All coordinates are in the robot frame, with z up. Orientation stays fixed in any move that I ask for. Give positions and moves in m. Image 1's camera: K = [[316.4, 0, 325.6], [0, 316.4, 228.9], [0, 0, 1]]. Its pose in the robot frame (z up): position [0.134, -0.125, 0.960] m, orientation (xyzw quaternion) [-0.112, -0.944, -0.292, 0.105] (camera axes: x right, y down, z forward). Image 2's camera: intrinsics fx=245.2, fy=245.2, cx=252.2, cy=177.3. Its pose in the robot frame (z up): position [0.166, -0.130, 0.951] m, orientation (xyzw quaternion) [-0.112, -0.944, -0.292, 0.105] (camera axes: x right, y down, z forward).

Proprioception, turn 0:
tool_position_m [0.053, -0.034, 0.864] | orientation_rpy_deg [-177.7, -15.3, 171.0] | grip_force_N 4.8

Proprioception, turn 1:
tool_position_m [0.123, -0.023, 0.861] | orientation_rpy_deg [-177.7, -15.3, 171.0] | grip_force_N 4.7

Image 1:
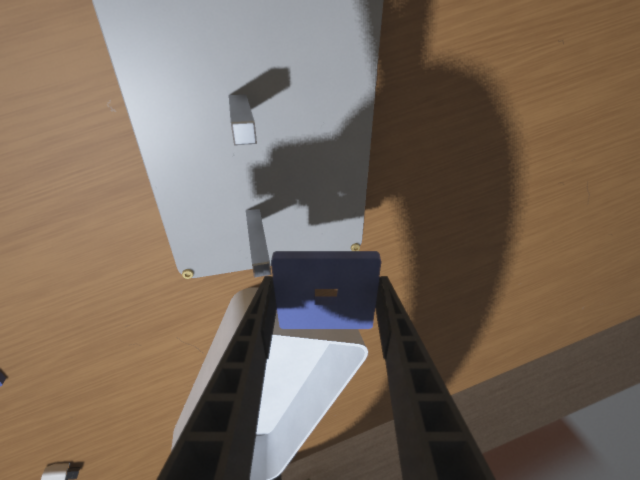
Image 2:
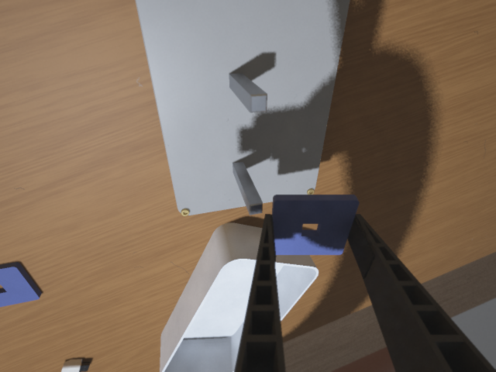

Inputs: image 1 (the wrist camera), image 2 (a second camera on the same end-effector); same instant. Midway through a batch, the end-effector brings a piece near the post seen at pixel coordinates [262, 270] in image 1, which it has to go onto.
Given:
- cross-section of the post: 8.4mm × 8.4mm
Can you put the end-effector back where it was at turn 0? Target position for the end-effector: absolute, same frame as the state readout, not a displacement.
[0.053, -0.034, 0.864]
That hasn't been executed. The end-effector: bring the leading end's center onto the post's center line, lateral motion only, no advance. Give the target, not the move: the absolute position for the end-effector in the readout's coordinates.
[0.149, -0.028, 0.861]
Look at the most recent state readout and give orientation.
[-177.7, -15.3, 171.0]
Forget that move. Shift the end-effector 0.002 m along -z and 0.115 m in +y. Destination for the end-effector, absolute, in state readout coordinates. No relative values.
[0.123, 0.092, 0.859]
